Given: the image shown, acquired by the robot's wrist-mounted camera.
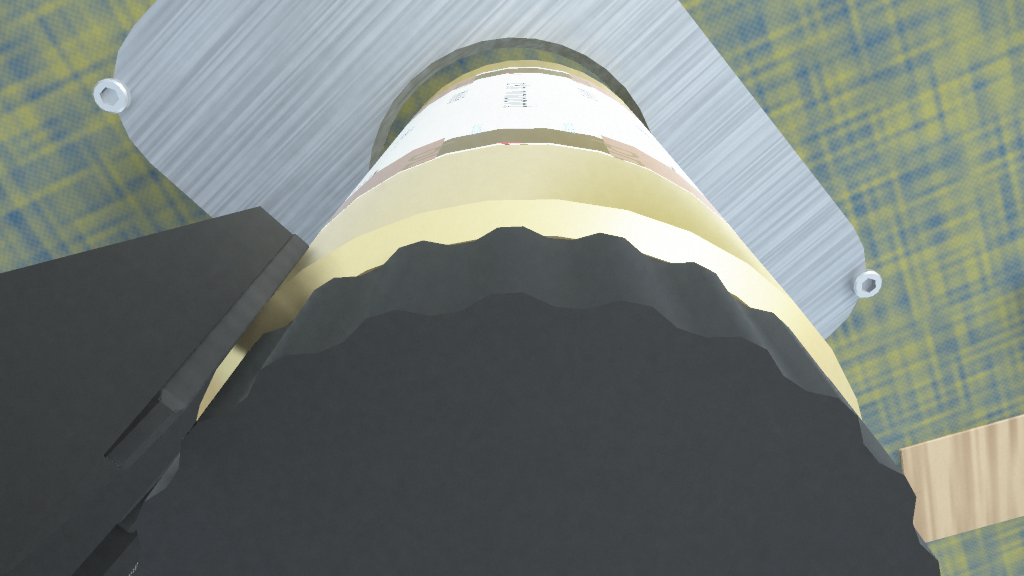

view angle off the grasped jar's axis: 15°
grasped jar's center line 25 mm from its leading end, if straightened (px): (536, 229)
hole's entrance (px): (514, 189)
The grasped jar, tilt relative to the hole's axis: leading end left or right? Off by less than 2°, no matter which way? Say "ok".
right
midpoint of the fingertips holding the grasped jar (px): (511, 457)
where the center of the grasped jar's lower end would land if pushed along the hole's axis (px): (523, 193)
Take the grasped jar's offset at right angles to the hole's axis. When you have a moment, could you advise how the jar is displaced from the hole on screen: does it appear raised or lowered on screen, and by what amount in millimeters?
Lowered, 1 mm
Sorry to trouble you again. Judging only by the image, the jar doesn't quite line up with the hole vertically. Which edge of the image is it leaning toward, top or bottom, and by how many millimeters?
Bottom, 1 mm
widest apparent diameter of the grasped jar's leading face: 244 px
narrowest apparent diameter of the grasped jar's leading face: 237 px
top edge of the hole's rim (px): (514, 48)
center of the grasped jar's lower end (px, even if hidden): (524, 195)
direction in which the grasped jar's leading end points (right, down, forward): [0.01, -0.37, 0.93]
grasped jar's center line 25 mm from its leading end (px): (524, 231)
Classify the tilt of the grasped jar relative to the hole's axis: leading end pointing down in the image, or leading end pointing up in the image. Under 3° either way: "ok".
ok
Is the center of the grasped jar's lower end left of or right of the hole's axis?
right
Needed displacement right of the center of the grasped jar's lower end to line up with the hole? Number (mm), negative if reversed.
-2
